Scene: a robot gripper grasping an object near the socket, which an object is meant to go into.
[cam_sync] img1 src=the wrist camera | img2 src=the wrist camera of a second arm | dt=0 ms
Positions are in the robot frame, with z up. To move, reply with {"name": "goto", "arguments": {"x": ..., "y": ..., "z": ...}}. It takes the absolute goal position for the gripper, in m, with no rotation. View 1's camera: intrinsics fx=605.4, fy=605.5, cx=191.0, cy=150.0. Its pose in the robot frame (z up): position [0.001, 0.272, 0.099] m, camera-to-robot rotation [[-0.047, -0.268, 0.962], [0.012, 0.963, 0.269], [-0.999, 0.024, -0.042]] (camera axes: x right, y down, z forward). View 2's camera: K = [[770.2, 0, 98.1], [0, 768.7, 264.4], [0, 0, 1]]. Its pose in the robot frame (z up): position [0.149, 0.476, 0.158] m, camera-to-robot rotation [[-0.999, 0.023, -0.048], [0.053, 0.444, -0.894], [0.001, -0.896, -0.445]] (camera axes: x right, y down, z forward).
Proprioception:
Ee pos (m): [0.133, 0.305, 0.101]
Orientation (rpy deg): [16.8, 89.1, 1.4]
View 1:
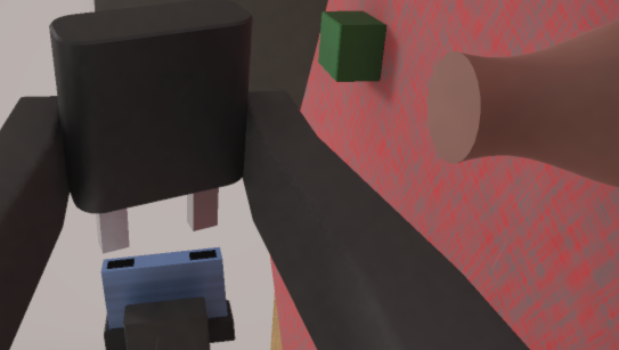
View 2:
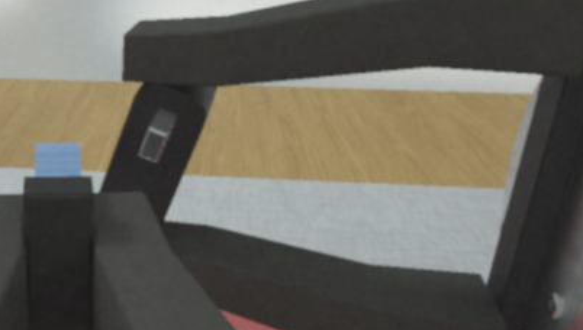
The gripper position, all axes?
[0.133, 0.305, 0.101]
